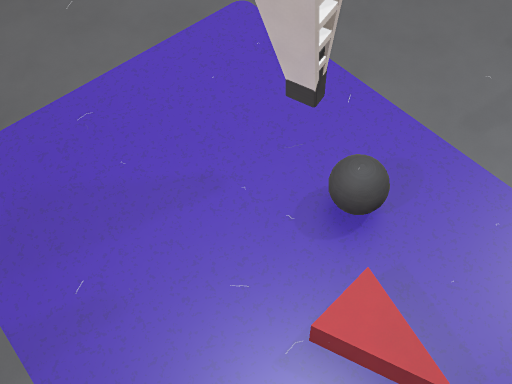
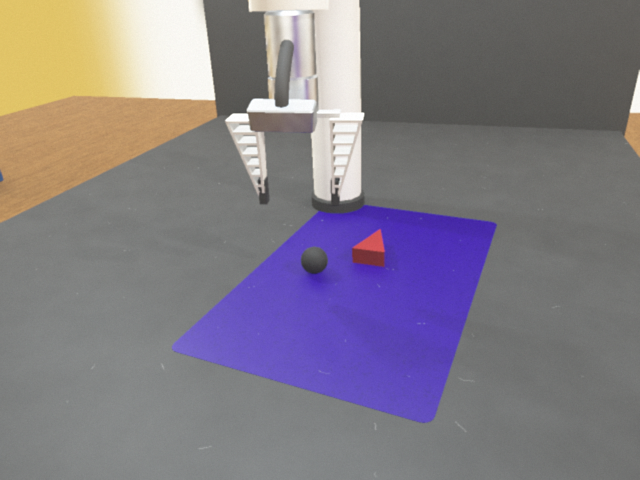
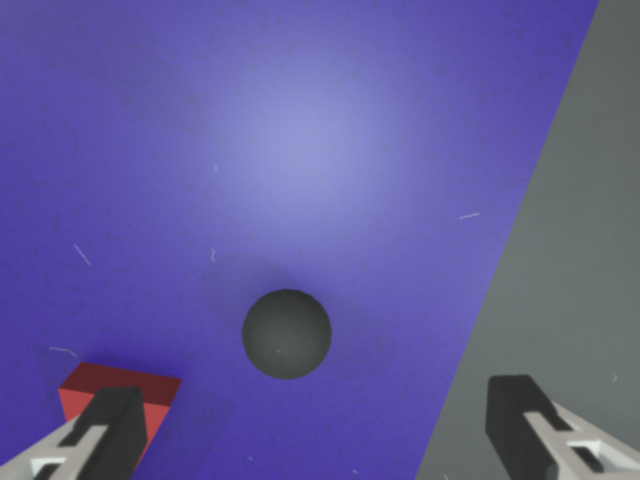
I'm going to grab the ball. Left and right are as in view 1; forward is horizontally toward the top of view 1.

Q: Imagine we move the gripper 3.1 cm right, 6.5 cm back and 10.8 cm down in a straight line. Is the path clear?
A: No
